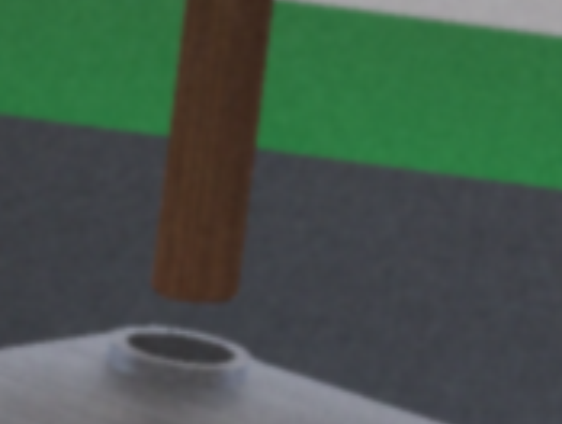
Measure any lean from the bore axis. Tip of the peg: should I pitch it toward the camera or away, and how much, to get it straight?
Away, 3°
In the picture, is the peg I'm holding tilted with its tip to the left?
No
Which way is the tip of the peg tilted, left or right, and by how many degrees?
Right, 5 degrees
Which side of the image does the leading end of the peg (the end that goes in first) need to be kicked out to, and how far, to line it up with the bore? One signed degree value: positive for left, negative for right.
5°
